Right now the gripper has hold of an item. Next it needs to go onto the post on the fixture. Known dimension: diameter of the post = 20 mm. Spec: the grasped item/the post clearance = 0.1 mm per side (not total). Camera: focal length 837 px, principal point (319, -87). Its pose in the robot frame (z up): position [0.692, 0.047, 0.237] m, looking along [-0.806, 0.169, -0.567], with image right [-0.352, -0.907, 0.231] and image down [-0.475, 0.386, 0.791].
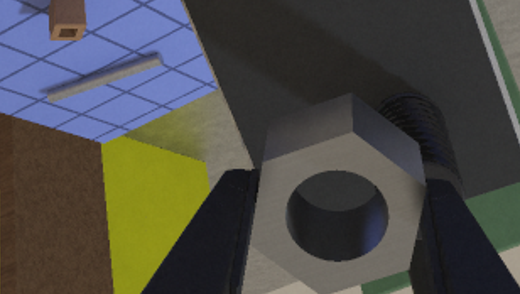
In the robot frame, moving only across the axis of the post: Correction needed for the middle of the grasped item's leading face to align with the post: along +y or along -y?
-y
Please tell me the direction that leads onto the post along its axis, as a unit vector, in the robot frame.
[-0.69, 0.07, -0.72]
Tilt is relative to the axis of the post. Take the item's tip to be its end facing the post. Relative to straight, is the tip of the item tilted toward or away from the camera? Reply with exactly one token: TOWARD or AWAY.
TOWARD
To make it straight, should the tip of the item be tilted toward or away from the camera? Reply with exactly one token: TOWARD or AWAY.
AWAY
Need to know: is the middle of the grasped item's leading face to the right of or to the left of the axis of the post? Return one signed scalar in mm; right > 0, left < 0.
-17.6
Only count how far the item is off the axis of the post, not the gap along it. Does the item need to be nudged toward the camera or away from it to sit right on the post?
Away from it
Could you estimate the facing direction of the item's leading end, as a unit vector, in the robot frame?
[-0.67, 0.05, -0.74]
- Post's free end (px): (421, 202)
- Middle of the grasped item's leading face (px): (337, 169)
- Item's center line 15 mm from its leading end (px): (337, 210)
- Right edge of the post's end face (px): (462, 198)
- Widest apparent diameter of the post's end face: 82 px
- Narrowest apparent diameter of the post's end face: 74 px
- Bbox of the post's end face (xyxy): [380, 164, 462, 238]
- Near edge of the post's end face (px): (418, 164)
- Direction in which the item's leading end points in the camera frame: [0.02, -0.24, 0.97]
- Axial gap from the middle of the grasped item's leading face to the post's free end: 2.5 mm
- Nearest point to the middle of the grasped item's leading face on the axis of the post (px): (422, 208)
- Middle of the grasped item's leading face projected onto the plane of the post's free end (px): (337, 163)
